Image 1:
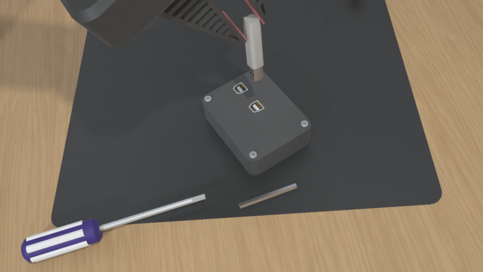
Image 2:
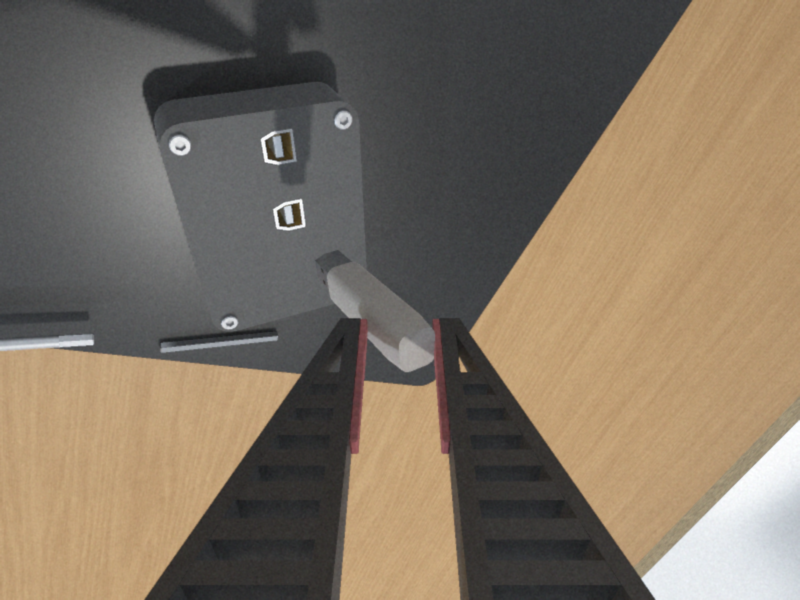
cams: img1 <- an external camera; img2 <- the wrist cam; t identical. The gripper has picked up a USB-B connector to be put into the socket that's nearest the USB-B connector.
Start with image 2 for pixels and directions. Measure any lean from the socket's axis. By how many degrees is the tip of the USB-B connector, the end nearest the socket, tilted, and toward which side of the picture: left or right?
8° to the left
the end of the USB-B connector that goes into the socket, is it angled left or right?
left
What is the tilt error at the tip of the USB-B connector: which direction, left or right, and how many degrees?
Left, 8°
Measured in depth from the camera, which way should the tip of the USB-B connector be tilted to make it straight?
Toward the camera
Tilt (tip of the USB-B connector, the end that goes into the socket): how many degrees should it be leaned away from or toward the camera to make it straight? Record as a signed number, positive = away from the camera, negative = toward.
-8°
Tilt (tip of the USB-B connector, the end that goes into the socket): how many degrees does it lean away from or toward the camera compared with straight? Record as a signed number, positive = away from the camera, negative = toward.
8°
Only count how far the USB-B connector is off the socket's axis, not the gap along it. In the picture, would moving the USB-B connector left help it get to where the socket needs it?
Yes
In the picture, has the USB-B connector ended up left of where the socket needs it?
No
